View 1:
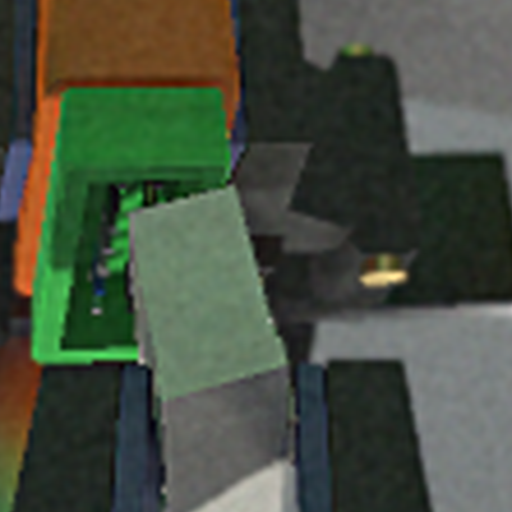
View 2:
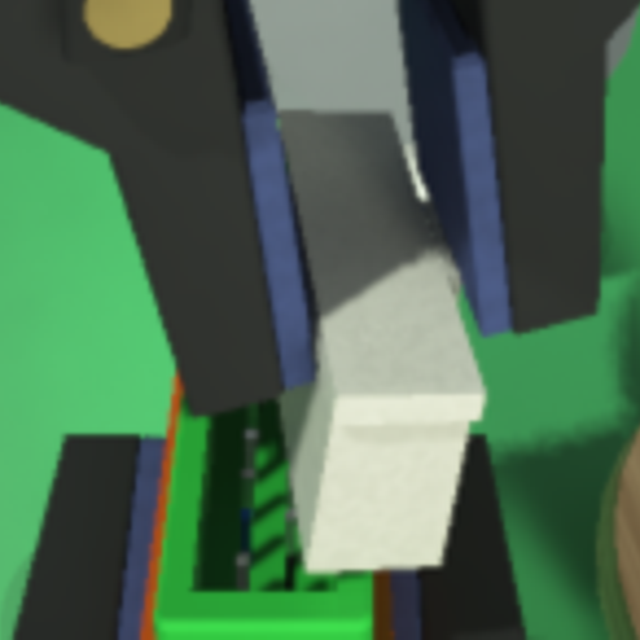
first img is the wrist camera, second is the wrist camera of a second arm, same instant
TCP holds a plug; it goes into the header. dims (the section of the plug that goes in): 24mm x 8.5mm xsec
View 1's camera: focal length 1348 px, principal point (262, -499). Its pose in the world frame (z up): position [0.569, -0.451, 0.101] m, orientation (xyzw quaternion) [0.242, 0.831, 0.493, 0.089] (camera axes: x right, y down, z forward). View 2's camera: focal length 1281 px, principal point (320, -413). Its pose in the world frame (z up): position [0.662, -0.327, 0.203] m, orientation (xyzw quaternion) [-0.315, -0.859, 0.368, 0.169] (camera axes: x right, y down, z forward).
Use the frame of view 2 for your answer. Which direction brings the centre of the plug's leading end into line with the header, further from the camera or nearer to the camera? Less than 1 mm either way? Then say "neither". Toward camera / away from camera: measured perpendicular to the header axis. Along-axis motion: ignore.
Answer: neither

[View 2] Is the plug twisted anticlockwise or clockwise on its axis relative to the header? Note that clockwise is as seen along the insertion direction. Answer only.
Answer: anticlockwise

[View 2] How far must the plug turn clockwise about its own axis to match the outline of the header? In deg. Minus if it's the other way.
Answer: 10

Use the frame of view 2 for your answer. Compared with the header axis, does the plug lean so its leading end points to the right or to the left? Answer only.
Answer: left

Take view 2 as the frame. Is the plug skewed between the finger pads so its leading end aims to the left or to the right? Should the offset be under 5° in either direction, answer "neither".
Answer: left

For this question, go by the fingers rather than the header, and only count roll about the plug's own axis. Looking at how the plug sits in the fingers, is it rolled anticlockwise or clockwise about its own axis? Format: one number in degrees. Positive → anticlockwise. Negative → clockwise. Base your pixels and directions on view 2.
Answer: -1
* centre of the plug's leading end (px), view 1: (184, 277)
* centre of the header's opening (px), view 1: (127, 269)
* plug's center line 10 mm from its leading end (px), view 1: (212, 406)
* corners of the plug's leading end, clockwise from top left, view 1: (127, 209), (234, 181), (233, 337), (138, 364)
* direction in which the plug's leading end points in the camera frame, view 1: [-0.27, -0.52, 0.81]
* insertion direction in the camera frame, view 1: [-0.13, -0.52, 0.84]
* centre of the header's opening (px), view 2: (271, 416)
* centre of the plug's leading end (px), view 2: (337, 403)
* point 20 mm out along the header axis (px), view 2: (268, 172)
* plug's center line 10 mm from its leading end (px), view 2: (358, 284)
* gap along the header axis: 1 mm
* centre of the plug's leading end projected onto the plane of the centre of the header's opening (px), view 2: (337, 414)
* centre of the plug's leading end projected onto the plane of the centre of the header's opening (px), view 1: (183, 266)

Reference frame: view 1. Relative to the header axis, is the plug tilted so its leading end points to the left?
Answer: yes

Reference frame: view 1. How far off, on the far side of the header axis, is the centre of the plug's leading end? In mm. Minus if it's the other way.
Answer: 1
